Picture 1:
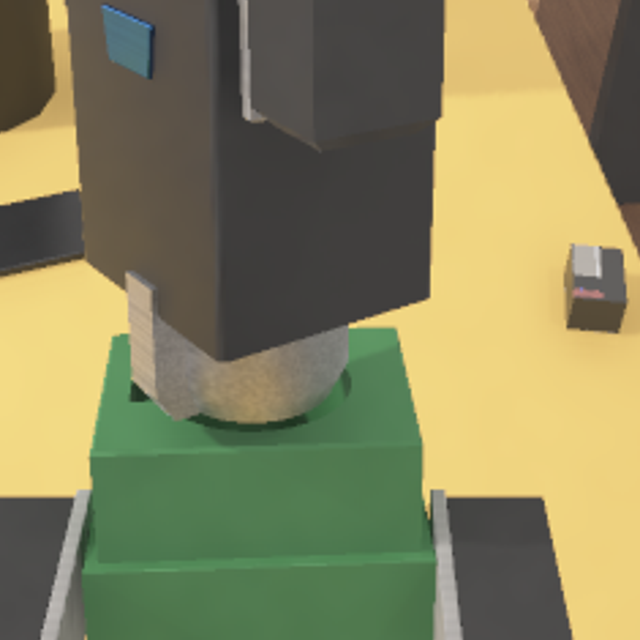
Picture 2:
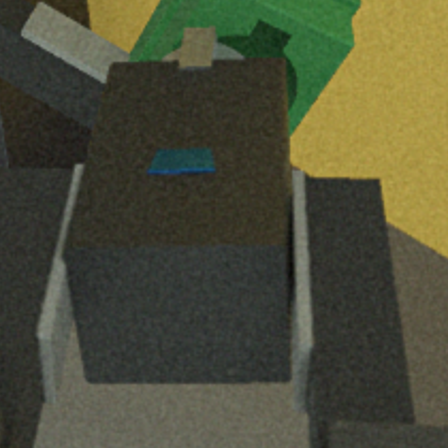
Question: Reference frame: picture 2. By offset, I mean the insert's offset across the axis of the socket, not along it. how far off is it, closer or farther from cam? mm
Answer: closer, 3 mm
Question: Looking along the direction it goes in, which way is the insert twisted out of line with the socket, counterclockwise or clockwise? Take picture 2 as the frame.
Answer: It's twisted 31.7° counterclockwise out of line.
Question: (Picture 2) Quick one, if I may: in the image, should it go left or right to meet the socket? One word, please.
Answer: right
